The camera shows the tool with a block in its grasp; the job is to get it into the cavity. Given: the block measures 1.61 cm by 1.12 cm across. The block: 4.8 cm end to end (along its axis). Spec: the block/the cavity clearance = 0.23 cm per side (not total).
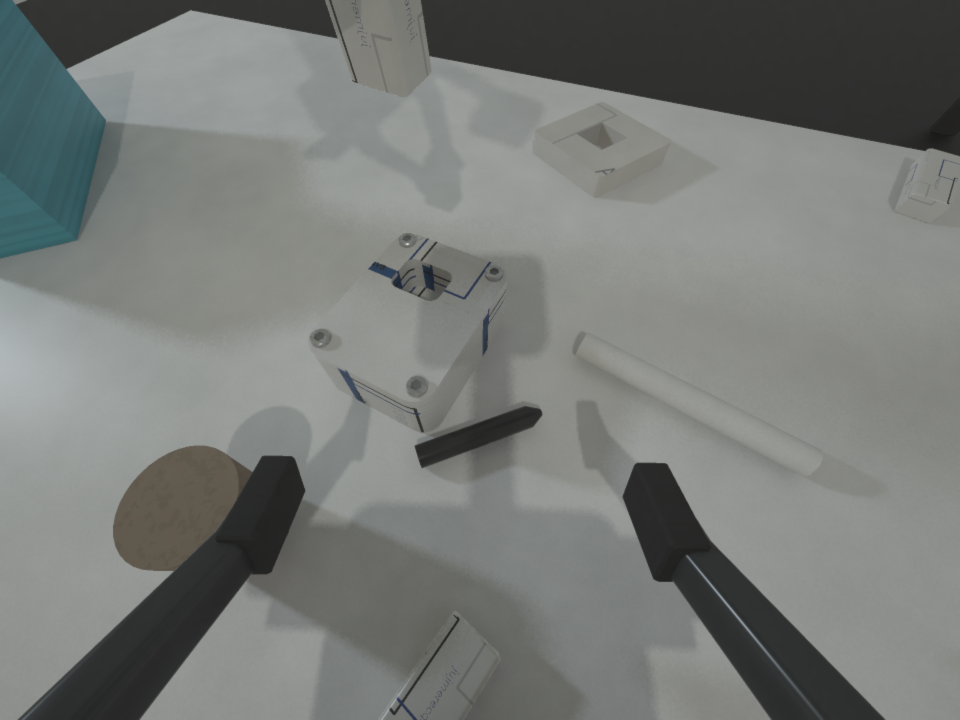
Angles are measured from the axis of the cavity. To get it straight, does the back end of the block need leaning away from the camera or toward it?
Away from the camera
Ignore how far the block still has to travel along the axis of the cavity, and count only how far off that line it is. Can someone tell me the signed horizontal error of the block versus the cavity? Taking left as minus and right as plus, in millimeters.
+1.4 mm
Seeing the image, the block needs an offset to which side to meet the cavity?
The left
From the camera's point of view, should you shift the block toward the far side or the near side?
The far side
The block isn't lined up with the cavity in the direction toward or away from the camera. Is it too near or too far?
Too near
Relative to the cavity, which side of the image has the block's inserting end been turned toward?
Right
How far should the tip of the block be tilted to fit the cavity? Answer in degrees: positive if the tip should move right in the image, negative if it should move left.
-5°
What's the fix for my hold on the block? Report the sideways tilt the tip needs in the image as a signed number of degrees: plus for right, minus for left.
-5°
